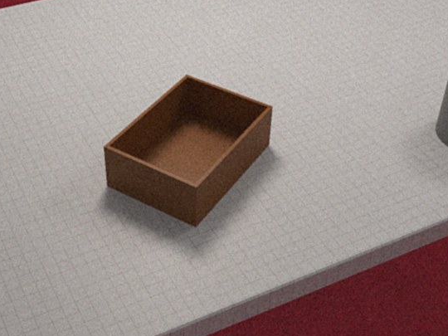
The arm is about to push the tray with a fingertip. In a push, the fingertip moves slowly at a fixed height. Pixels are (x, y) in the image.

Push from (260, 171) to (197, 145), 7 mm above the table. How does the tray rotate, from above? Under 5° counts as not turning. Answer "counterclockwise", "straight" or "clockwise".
counterclockwise
